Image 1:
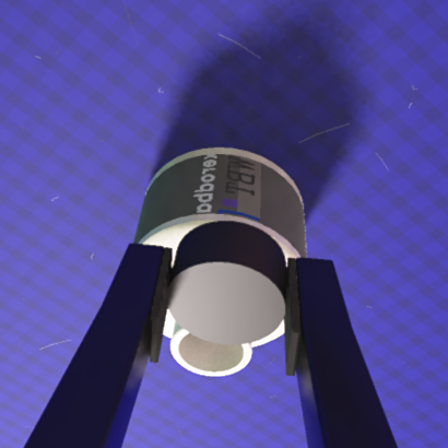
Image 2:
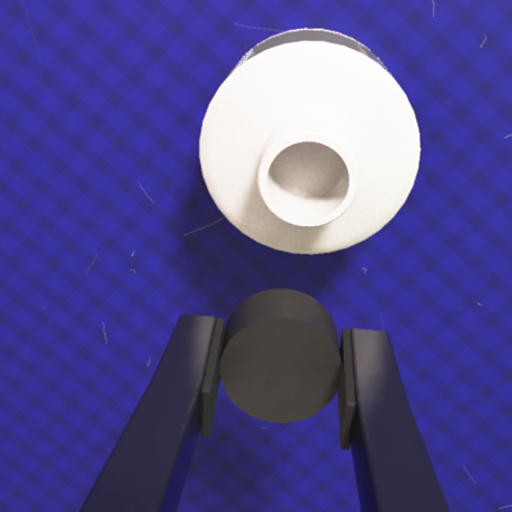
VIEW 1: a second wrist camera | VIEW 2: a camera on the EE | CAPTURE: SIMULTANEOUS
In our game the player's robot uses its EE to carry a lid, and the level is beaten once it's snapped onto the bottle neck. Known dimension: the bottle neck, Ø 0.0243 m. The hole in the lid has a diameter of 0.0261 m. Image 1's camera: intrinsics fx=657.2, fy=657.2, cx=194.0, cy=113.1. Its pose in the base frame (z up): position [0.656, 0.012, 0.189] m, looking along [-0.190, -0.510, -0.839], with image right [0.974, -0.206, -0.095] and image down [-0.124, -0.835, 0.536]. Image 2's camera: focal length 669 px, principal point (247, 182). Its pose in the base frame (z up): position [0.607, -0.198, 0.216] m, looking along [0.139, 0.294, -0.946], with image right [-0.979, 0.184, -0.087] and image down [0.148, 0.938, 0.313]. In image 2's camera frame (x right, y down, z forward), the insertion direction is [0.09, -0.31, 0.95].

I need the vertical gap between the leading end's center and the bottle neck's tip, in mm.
3.9 mm

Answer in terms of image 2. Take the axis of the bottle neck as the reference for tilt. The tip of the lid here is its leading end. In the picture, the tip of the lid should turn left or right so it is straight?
right

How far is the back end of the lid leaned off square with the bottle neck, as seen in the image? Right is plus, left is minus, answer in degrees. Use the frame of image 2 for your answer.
2°

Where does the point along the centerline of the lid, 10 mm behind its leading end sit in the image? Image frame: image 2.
(280, 360)

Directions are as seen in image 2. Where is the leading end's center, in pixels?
(280, 338)

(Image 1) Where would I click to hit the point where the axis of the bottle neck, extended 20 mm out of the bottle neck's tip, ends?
(205, 412)

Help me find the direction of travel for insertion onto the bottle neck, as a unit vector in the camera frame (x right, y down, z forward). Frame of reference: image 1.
[0.10, -0.54, 0.84]

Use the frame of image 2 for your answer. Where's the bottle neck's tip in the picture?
(308, 181)

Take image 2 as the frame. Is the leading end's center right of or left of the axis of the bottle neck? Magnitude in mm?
Left, 4.8 mm

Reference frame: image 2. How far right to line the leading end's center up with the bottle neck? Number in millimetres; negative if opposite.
4.8

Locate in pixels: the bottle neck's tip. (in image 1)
(210, 351)

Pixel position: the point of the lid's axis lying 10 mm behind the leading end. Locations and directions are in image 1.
(226, 291)

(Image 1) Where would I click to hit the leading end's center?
(230, 261)

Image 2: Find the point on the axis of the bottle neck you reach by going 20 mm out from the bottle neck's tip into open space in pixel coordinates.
(307, 210)

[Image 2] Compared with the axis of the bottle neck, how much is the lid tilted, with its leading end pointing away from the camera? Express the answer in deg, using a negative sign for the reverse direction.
0

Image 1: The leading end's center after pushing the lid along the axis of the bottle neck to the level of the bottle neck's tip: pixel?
(231, 251)

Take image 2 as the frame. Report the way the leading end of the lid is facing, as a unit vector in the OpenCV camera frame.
[0.05, -0.31, 0.95]

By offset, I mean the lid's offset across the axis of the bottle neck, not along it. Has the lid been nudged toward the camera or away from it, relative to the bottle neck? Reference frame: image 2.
Away from it

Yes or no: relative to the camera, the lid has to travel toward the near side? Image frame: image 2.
Yes

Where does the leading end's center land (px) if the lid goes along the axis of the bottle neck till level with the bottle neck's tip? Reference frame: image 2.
(281, 330)

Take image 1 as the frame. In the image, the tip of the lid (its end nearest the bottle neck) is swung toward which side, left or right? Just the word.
right

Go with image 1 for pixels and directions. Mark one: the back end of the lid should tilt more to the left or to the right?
right

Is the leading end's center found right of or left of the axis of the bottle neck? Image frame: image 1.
Right

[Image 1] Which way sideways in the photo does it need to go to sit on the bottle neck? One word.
left
